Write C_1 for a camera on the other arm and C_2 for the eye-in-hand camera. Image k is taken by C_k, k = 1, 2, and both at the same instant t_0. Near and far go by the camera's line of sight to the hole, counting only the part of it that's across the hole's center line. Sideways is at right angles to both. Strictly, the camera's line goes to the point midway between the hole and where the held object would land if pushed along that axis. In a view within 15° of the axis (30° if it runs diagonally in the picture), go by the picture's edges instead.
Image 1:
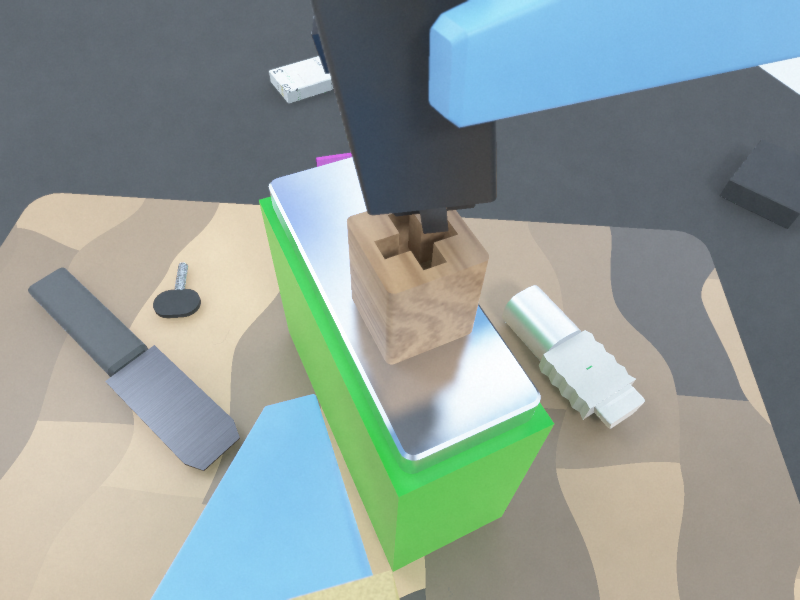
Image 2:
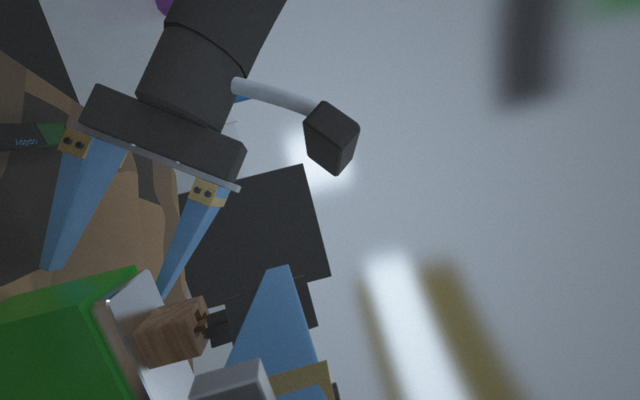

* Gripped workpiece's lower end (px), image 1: [433, 203]
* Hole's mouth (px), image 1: [416, 237]
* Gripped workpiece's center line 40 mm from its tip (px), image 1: [414, 50]
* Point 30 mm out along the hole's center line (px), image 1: [424, 135]
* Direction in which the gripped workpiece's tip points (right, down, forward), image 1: [0.14, 0.56, 0.81]
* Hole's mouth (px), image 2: [201, 324]
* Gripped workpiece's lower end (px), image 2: [209, 330]
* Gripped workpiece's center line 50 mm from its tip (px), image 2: [287, 305]
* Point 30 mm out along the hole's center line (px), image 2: [246, 312]
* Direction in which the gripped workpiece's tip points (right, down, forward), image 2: [-0.95, 0.24, -0.19]
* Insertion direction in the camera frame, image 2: [-0.97, 0.25, -0.02]
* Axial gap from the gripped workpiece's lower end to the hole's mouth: 6.8 mm
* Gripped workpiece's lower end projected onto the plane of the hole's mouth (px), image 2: [199, 333]
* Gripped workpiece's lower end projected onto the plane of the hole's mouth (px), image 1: [431, 223]
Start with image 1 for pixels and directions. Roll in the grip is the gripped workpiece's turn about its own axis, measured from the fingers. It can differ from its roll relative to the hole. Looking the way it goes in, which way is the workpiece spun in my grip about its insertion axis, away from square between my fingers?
Clockwise
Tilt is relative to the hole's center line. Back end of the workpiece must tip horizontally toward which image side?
Right
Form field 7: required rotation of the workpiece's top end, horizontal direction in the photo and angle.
Right, 9°
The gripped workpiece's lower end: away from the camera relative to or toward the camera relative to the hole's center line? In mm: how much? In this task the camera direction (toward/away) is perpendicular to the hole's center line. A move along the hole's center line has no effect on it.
Away, 5.3 mm
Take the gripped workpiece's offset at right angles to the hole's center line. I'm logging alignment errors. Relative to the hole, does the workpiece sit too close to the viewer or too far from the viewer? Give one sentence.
It sits too far from the viewer.
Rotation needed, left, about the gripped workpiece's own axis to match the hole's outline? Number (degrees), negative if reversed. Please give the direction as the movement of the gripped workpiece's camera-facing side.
-25
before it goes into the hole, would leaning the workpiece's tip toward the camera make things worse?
no
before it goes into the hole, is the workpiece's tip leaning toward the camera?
no
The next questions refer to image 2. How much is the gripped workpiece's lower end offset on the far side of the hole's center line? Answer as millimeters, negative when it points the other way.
-3.3
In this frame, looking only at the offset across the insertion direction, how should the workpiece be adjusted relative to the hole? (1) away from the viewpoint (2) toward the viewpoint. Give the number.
1
